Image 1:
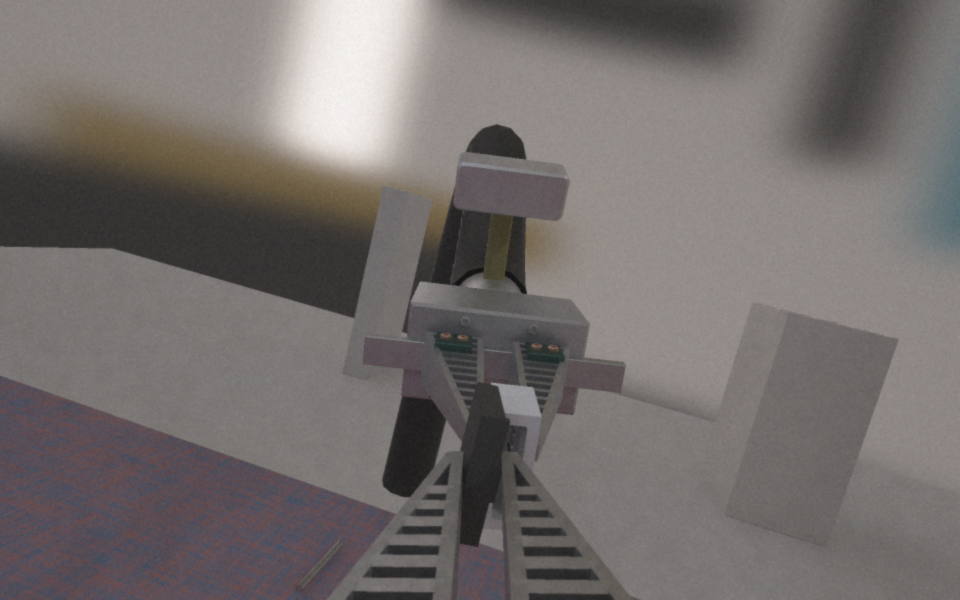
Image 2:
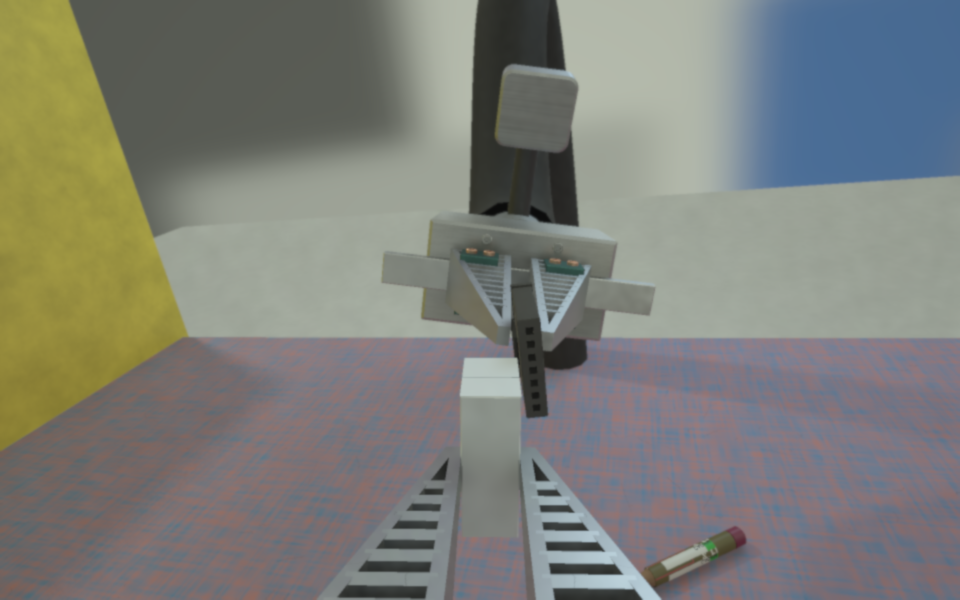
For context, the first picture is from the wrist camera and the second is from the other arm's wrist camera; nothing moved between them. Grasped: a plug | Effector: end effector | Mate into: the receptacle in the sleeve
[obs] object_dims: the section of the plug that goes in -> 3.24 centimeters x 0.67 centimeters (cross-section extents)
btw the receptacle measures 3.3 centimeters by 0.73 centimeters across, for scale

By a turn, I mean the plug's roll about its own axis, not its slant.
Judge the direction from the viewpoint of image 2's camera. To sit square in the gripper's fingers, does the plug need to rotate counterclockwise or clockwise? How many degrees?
Clockwise, 12.9°
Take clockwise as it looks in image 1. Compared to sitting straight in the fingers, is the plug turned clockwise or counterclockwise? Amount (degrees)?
Clockwise, 12.9°
